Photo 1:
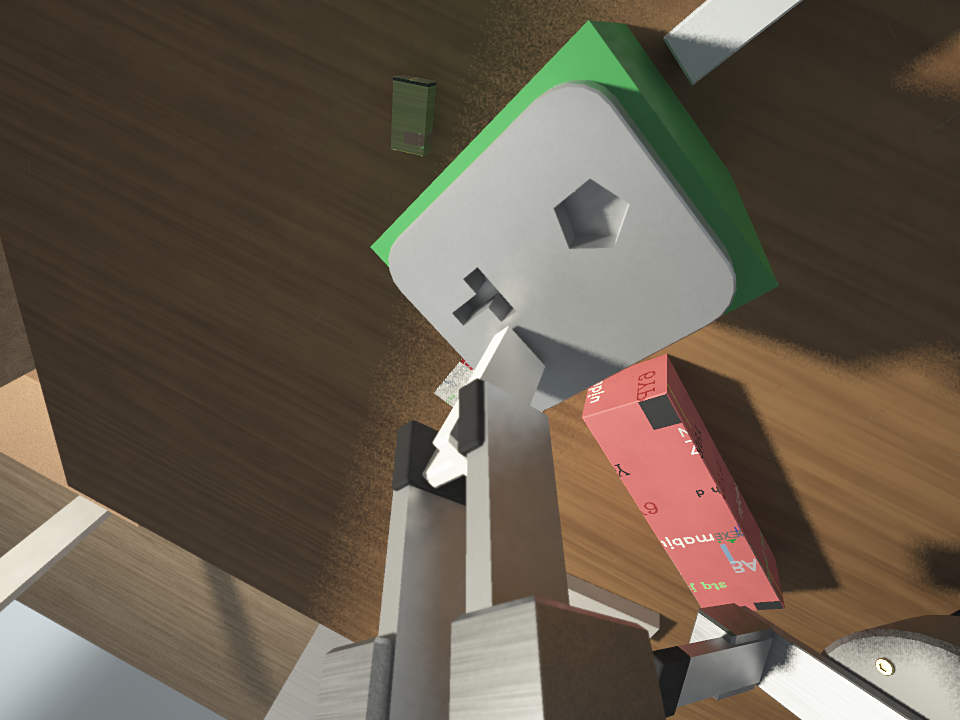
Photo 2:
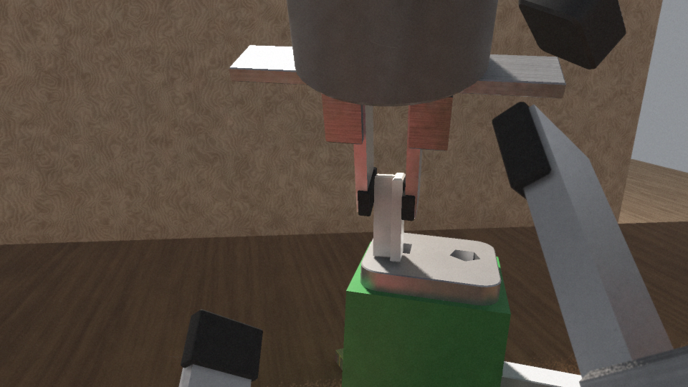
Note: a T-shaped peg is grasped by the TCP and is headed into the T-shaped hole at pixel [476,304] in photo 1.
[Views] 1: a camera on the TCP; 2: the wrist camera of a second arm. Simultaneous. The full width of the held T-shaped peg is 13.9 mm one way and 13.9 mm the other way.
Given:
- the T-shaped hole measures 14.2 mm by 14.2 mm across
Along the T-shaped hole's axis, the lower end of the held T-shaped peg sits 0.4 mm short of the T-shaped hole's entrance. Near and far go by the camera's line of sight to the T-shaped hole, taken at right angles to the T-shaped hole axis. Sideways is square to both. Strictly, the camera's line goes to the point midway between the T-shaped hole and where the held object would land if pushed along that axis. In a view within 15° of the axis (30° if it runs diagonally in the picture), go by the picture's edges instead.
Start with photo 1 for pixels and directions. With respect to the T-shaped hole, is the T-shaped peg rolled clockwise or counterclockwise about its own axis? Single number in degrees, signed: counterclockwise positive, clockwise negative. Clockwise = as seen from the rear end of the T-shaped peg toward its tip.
0
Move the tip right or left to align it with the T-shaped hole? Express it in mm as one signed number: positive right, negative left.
-13
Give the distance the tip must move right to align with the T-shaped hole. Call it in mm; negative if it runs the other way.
-13
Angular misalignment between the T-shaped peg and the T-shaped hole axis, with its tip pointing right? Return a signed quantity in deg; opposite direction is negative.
0
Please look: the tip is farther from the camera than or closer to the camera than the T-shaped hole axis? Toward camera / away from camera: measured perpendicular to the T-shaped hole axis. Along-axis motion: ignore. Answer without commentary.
farther
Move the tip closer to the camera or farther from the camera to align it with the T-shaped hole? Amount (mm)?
9 mm closer
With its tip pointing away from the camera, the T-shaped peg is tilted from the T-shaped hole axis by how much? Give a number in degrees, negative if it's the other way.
-2
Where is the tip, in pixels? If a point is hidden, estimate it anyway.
[508, 357]
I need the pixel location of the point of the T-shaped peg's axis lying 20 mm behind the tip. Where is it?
[483, 405]
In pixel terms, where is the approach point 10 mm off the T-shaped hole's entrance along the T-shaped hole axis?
[463, 323]
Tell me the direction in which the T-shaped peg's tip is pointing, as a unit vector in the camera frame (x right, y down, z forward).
[0.33, -0.55, 0.77]
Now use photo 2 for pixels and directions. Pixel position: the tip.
[387, 256]
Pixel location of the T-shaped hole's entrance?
[397, 247]
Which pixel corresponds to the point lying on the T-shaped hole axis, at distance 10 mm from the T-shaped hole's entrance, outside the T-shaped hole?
[398, 229]
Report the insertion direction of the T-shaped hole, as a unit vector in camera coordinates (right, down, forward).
[-0.04, 0.97, 0.26]
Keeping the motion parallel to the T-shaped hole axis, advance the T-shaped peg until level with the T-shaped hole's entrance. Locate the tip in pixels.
[387, 257]
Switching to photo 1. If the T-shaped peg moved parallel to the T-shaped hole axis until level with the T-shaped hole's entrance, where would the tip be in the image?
[508, 356]
